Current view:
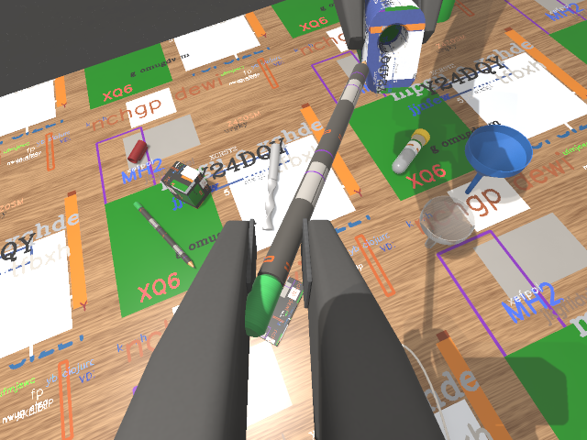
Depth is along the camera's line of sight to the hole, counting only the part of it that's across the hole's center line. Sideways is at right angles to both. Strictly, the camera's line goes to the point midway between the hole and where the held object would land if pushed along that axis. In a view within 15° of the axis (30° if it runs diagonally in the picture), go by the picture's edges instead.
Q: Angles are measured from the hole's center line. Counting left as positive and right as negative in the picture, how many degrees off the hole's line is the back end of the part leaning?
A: 17°
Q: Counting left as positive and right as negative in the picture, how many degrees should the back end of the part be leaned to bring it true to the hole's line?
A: -17°
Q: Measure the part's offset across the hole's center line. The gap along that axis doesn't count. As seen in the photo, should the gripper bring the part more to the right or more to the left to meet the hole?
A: It should bring it more to the right.
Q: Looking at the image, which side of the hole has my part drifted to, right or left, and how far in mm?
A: Left, 14.3 mm
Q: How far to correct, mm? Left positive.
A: -14.3 mm
